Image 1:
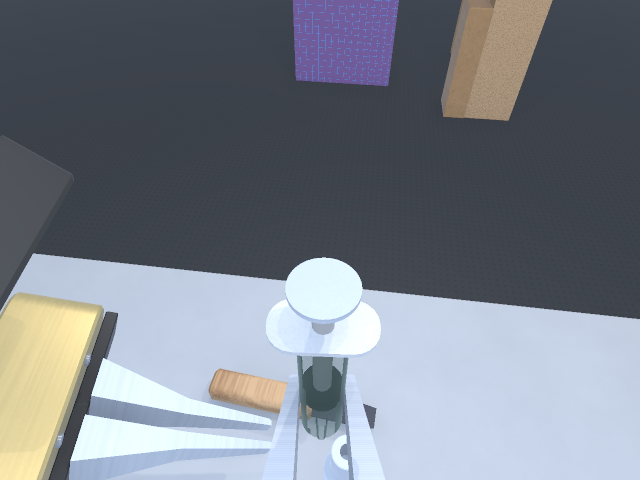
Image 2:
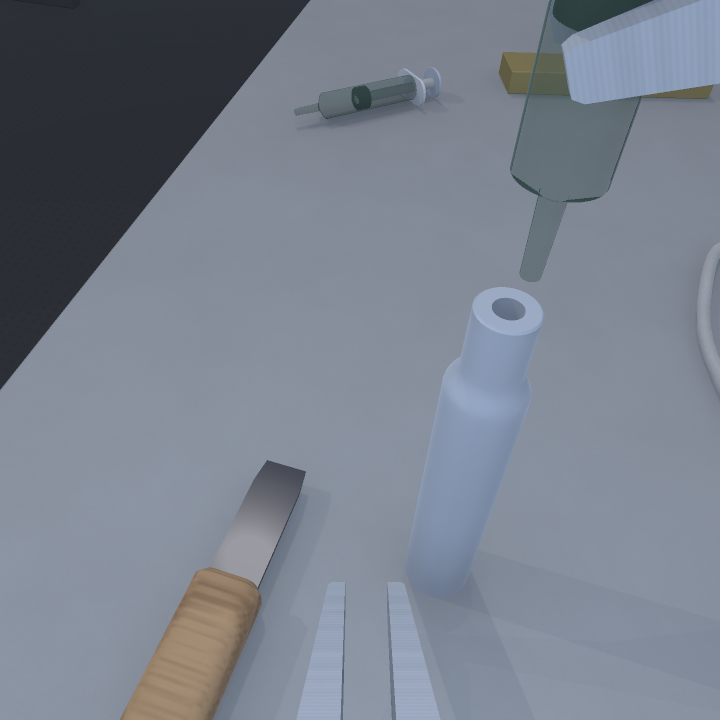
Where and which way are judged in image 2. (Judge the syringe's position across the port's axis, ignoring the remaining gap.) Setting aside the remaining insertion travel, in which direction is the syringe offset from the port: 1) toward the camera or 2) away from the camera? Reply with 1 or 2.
1

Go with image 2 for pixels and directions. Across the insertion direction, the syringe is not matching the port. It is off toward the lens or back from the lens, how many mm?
Toward the lens, 10.4 mm.

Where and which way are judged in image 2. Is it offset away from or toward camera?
Toward
